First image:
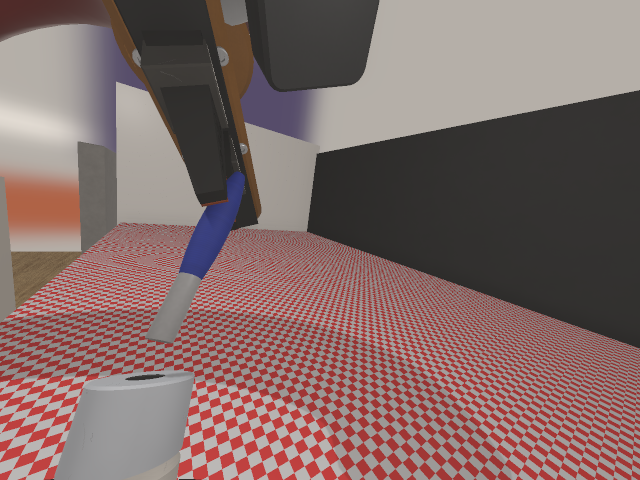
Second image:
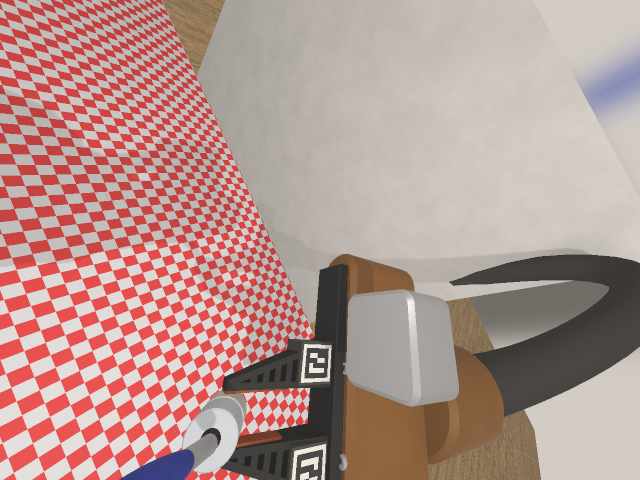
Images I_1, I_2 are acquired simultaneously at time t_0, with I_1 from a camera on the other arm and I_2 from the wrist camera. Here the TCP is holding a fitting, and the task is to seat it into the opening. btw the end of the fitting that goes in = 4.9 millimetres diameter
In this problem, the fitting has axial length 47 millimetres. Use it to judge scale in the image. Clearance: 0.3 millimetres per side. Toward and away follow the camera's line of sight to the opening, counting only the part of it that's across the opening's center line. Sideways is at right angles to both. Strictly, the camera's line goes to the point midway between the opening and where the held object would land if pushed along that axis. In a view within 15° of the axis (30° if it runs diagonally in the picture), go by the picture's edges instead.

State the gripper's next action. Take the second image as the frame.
Tilt the fitting's rear end 14 degrees right and 3 degrees farther from the camera, pivoting on its leading end. Move the fitting 2 mm farther from the camera. Then guide it straight in.
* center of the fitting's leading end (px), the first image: (159, 340)
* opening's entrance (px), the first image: (146, 377)
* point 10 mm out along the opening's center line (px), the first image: (160, 318)
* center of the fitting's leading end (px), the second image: (209, 444)
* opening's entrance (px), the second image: (210, 439)
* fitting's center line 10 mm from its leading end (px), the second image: (190, 458)
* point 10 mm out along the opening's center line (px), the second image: (200, 458)
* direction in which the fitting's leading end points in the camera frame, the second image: [0.01, 0.48, 0.88]
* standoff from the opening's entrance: 6 mm
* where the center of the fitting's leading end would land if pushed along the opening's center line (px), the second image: (214, 434)
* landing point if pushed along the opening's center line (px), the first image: (150, 377)

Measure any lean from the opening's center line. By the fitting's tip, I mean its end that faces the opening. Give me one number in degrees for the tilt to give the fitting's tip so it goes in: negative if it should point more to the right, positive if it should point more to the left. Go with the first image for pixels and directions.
-13°

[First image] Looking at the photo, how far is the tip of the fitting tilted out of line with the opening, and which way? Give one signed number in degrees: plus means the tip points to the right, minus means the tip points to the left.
-13°
